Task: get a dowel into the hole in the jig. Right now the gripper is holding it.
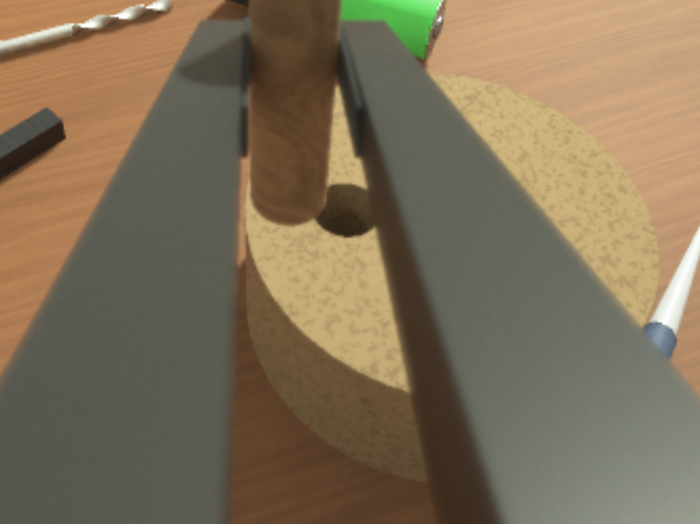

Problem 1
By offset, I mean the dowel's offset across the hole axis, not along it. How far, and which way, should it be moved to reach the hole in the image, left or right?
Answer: 11.1 mm right
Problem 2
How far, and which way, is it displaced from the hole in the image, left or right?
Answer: 11.1 mm left
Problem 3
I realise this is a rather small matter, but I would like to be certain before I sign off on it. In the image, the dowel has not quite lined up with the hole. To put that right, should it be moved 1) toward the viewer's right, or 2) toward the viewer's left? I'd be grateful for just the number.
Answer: 1
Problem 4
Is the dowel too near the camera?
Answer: Yes
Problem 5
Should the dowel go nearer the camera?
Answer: No
